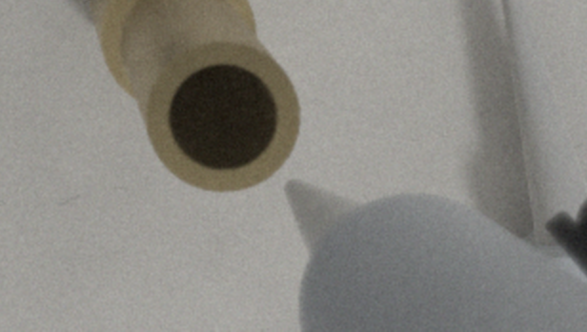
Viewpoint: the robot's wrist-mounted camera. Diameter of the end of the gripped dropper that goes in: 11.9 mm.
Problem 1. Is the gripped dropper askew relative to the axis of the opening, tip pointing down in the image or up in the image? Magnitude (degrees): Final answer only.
Down, 5.5 degrees
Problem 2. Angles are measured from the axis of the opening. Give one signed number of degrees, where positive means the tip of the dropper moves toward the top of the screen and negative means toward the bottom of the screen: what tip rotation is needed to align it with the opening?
5.5
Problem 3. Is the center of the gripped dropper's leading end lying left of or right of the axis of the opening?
Right
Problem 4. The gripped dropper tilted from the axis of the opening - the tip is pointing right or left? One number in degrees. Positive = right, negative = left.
-0.3
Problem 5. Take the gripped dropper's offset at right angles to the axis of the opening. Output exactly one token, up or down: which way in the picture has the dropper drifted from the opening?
up
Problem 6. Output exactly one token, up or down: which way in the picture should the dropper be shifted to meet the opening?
down
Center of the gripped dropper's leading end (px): (295, 189)
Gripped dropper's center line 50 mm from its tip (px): (404, 297)
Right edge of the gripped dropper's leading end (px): (306, 190)
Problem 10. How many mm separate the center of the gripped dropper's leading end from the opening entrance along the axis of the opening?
Can't tell exactly from nearly end-on: probably 26 to 50 mm. A look from the side would settle it.
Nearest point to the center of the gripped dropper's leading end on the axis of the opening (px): (272, 207)
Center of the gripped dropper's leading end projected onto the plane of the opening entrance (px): (241, 103)
